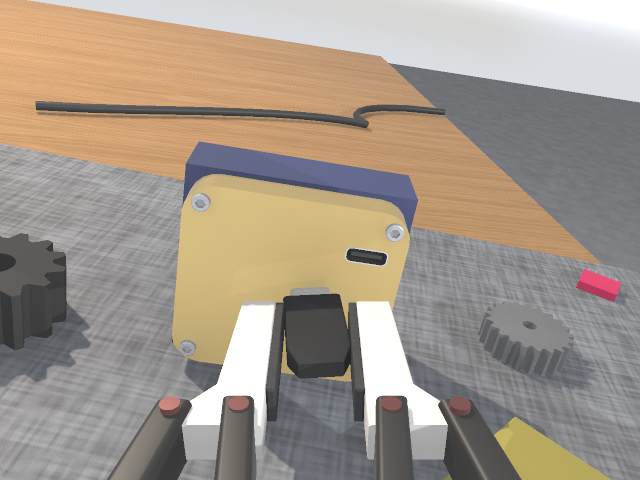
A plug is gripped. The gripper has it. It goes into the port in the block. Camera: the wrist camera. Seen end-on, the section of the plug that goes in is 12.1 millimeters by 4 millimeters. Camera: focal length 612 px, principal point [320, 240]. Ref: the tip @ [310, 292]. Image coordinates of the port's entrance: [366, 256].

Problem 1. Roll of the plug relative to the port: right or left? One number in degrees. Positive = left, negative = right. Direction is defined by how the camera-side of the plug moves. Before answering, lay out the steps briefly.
Across its tip, its midline runs from [290, 293] to [329, 291]
Matched to the port, that would run from [290, 290] to [329, 294]
So it's rolled about 10° left
=> +10

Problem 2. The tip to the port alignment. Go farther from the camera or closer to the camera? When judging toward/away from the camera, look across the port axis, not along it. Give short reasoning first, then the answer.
Tip at [310, 292], port at [366, 256]
Gap along the axis ≈ 2.8 mm
Pushed straight in, it lands at [310, 288]
Its miss has a component of 28.3 px farther from the camera
Scale that way ≈ 2.8 px/mm
Offset = 28.3 / 2.8 = 10.1 mm
=> closer

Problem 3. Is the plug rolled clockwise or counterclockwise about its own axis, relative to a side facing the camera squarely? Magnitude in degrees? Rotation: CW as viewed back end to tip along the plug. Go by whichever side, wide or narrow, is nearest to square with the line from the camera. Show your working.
Across its tip, its midline runs from [290, 293] to [329, 291]
Square to the camera, that would run from [290, 295] to [329, 289]
So it's rolled about 7° clockwise
=> clockwise, 7 degrees

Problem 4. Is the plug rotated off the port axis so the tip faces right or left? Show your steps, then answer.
Tip at [310, 292]
30 mm back along its center line: [318, 351]
If it were straight, that would be at [308, 350]
The difference has a component of 10.0 px right
At about 3.73 px/mm, that's 10.0 / 3.73 = 2.7 mm
Its back end leans asin(2.7 / 30) = 5° that way, so its tip points left
=> left

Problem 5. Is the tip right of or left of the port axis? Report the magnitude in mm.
left, 18.1 mm

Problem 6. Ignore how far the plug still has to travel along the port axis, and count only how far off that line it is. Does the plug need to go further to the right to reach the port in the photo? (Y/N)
Y

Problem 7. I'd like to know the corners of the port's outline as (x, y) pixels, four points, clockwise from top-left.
[347, 247], [387, 253], [384, 266], [345, 260]

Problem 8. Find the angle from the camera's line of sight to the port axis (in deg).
28 degrees

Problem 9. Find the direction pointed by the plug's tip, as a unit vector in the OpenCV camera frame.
[-0.09, -0.45, 0.89]

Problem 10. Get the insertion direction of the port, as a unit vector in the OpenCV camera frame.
[0.00, -0.44, 0.90]
